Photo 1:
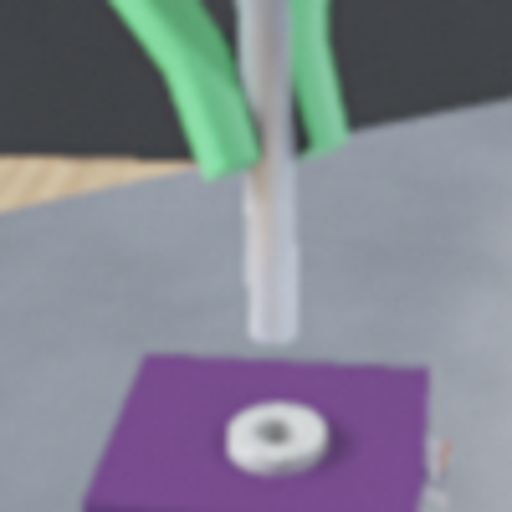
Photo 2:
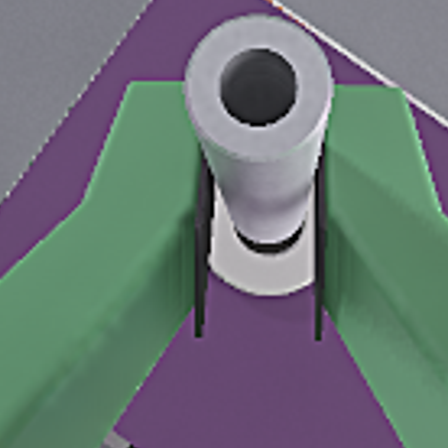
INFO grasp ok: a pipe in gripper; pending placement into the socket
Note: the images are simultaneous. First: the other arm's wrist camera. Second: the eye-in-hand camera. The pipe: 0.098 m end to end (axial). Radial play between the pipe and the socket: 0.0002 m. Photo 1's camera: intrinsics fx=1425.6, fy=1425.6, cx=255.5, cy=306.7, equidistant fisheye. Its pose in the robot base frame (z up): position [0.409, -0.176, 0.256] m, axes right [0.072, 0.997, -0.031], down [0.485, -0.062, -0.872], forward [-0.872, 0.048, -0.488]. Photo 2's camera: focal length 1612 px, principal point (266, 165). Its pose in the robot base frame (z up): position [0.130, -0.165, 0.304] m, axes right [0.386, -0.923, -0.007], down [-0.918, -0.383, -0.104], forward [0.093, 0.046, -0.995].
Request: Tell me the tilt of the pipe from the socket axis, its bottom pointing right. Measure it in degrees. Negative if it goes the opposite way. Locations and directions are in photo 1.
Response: 0.0
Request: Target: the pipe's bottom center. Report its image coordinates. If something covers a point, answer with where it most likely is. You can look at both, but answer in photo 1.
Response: (274, 331)
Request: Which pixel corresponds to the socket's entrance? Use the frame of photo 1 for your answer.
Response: (277, 430)
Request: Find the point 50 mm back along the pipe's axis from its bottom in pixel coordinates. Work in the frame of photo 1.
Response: (268, 115)
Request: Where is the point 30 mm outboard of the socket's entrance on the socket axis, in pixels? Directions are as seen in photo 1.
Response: (273, 314)
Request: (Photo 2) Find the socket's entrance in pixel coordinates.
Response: (268, 218)
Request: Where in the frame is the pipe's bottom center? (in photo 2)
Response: (267, 204)
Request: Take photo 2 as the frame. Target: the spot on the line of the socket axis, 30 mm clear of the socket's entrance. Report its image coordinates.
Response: (267, 201)
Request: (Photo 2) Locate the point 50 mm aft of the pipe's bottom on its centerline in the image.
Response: (264, 162)
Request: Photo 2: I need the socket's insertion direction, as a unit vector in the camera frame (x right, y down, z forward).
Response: [0.01, 0.10, 0.99]
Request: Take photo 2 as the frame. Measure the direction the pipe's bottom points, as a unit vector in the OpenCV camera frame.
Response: [0.01, 0.10, 0.99]
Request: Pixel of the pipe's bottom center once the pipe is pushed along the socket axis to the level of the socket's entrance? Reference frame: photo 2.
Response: (268, 218)
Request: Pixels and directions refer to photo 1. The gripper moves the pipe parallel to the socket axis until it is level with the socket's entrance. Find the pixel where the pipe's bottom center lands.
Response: (277, 430)
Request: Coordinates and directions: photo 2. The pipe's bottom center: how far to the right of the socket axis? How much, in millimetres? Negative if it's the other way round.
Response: 0
